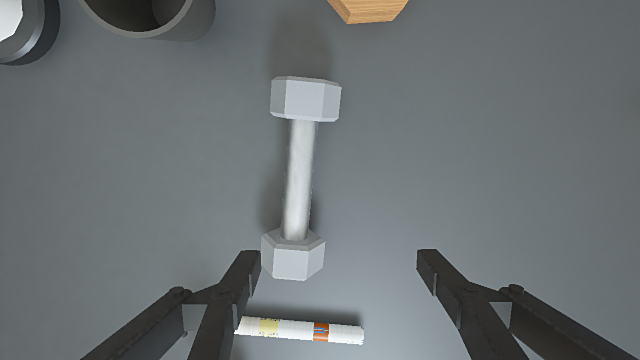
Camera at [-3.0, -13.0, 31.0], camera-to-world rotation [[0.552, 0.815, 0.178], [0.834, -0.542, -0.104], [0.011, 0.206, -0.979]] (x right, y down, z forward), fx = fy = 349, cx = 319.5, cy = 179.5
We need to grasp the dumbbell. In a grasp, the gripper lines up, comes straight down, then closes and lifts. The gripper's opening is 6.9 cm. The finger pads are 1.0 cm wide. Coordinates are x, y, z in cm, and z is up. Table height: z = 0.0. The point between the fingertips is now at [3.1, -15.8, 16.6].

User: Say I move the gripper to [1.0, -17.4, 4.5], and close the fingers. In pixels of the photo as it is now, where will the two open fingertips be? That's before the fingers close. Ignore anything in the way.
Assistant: [253, 183] and [342, 183]

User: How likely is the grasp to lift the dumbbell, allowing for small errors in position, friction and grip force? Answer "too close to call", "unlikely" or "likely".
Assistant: unlikely

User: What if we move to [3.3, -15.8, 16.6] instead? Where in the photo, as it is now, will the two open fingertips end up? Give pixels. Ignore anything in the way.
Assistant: [264, 264] and [419, 263]

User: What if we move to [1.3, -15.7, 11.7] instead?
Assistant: [257, 198] and [378, 197]

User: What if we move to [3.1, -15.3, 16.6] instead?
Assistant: [271, 253] and [427, 252]

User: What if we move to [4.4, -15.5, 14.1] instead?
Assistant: [288, 257] and [420, 256]
